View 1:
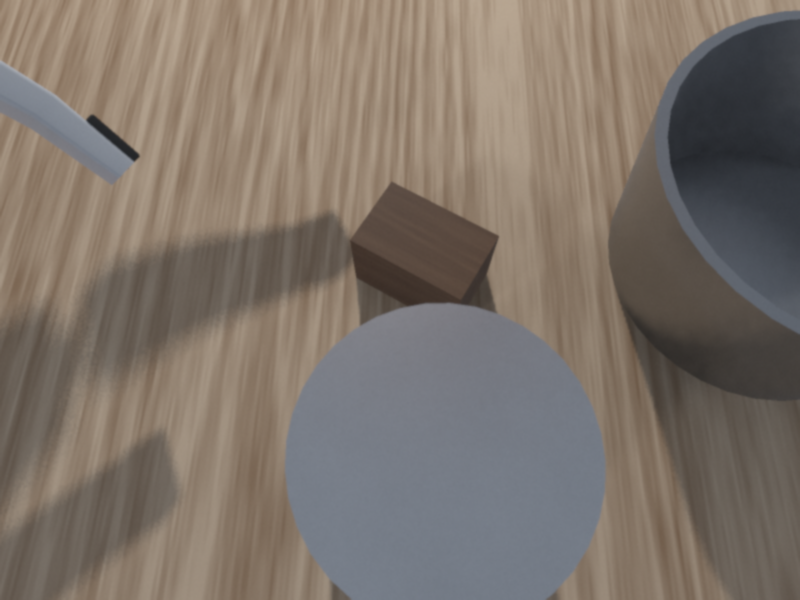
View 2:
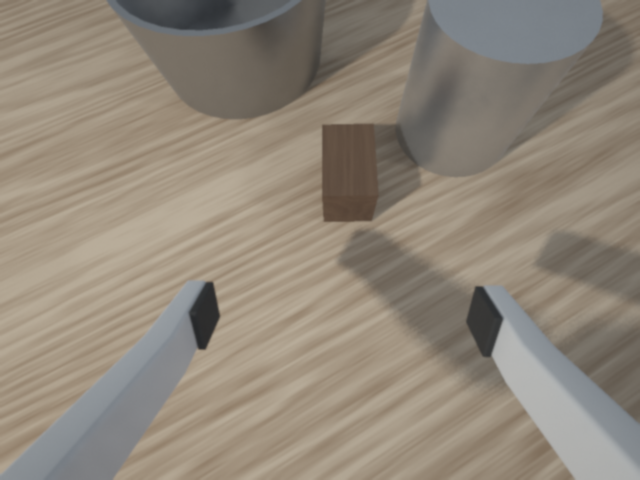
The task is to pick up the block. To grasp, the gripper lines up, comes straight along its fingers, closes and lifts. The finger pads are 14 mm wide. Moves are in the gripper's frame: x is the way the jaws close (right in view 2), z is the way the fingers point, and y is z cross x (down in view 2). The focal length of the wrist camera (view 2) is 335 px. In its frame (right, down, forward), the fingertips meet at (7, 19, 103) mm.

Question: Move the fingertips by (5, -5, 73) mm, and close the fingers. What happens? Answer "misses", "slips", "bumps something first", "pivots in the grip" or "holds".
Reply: holds

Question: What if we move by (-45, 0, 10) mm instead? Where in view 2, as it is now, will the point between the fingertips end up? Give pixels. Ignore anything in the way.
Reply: (208, 280)
